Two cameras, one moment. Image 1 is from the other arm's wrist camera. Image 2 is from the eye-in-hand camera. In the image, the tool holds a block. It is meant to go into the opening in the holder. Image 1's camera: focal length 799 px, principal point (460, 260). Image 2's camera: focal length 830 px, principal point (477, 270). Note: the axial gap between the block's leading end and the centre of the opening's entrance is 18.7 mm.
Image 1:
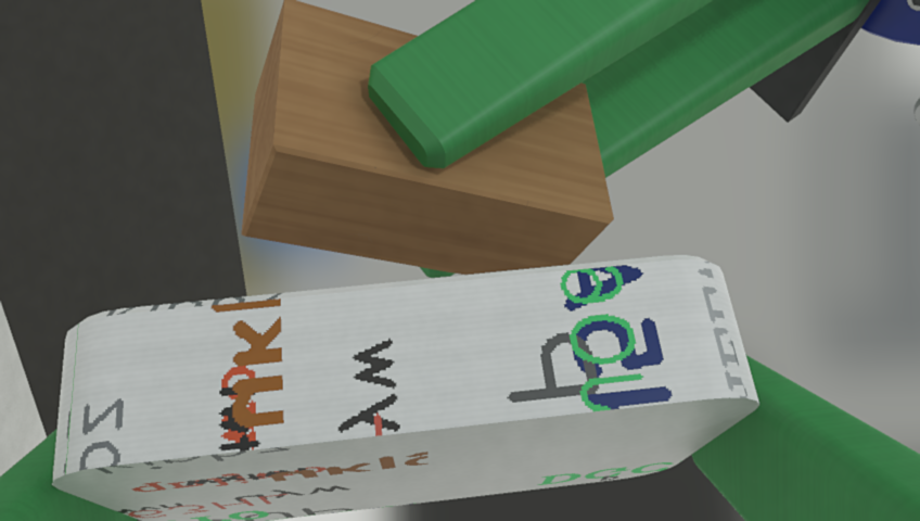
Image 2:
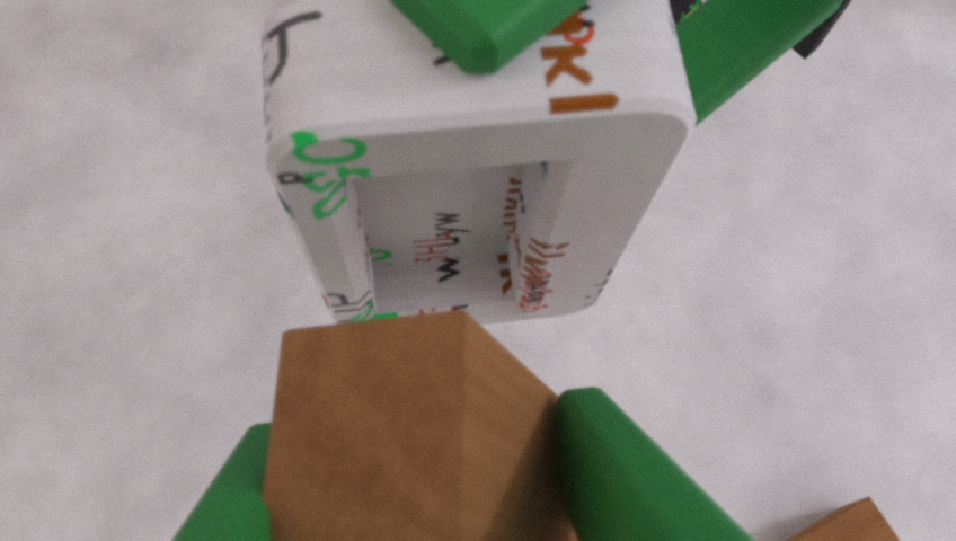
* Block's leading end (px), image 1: (430, 230)
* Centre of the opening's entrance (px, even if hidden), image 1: (391, 359)
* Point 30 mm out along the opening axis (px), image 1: (375, 167)
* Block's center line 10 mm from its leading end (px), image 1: (427, 175)
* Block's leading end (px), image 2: (463, 383)
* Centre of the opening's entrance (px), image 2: (447, 263)
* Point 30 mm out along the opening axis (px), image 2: (472, 481)
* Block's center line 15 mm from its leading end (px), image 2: (459, 507)
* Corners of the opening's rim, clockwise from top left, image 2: (340, 188), (554, 168), (515, 311), (377, 325)
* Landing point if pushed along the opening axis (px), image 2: (447, 244)
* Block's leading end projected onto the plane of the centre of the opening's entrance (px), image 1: (444, 354)

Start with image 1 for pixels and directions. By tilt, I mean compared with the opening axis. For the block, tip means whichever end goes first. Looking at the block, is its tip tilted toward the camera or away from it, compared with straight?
toward

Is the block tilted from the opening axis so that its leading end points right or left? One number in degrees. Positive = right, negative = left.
-3

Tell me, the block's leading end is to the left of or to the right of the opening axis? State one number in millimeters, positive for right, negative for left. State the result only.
7

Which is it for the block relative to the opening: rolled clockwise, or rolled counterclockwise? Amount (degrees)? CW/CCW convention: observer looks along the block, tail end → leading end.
Counterclockwise, 23 deg

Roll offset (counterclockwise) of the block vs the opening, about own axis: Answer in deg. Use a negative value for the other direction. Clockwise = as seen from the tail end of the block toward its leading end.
23

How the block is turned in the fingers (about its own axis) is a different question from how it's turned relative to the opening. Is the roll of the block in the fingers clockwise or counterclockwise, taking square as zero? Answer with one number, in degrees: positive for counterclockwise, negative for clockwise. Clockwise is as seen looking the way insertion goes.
23

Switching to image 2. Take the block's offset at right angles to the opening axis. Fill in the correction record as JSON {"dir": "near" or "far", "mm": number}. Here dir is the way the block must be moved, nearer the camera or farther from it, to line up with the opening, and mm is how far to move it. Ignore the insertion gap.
{"dir": "far", "mm": 7}

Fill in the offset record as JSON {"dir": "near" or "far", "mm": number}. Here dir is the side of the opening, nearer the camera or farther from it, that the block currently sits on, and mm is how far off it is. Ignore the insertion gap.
{"dir": "near", "mm": 7}
